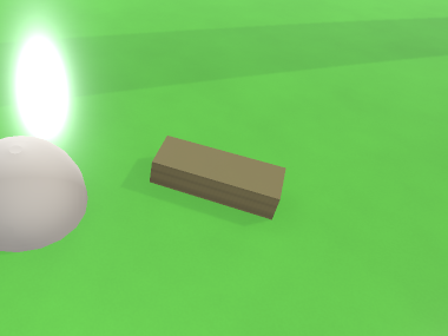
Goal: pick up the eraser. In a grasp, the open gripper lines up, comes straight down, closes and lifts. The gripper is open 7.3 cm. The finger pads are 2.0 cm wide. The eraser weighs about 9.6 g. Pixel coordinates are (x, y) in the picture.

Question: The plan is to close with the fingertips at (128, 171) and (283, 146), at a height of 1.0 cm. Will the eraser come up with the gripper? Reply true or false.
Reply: false
